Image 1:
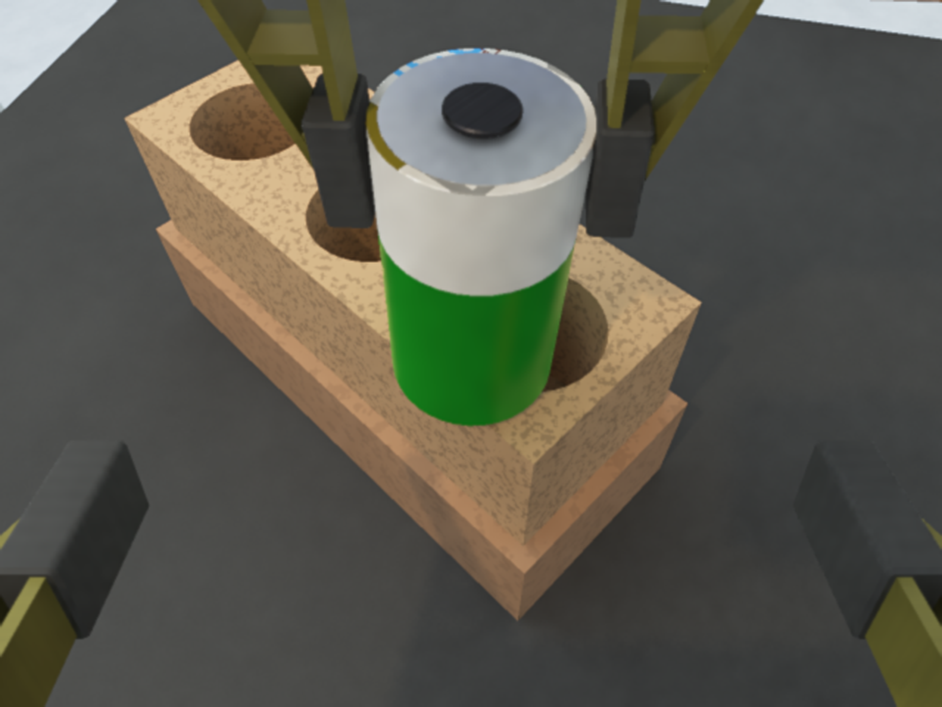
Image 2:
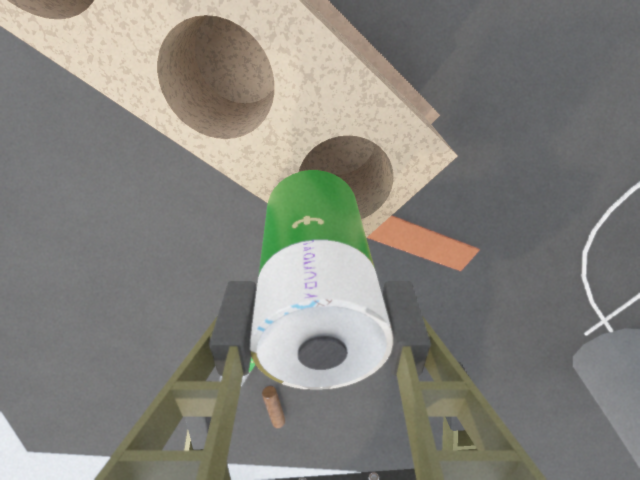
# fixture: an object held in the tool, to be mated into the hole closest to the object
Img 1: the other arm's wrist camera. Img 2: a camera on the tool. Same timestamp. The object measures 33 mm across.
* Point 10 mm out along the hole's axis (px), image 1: (532, 297)
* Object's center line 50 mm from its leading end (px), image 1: (479, 173)
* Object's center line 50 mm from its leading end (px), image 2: (319, 314)
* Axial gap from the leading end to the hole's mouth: 1.6 mm
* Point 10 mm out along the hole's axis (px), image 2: (347, 196)
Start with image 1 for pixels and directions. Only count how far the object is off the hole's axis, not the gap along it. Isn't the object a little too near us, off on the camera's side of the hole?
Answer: Yes
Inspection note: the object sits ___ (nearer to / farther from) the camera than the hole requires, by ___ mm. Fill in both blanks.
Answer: Nearer to, 10.2 mm
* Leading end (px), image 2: (312, 210)
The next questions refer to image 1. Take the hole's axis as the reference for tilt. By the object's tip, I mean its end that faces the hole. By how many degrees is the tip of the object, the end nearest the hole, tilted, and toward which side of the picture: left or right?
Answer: 2° to the left
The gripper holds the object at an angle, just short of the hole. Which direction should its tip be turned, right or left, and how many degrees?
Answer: Right, 2 degrees
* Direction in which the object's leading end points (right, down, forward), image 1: [-0.02, 0.58, 0.82]
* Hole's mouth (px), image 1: (529, 326)
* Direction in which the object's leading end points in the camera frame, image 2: [-0.06, -0.60, 0.80]
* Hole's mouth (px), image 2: (345, 182)
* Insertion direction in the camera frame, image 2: [-0.02, -0.59, 0.80]
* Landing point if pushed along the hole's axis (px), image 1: (471, 362)
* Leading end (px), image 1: (471, 358)
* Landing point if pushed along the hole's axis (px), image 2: (312, 208)
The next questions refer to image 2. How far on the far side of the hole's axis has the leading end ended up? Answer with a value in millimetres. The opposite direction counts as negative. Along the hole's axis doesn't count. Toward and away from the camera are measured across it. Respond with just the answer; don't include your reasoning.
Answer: 9.5
